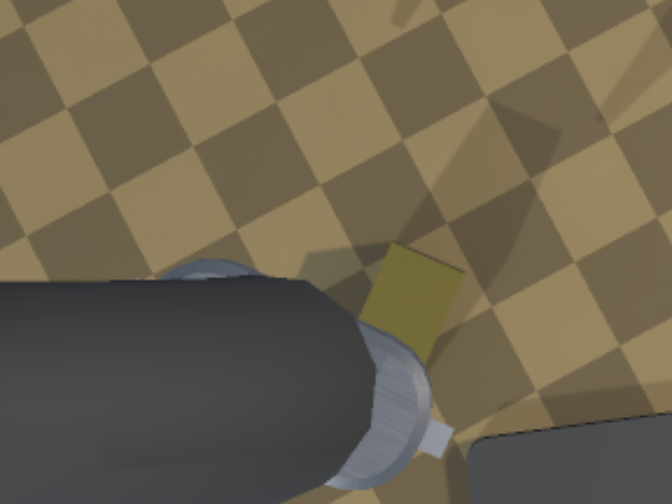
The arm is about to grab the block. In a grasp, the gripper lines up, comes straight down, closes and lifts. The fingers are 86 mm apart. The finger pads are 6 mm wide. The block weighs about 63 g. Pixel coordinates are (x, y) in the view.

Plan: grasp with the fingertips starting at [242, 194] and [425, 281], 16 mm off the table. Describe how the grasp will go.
A finger hits the block on the way in.
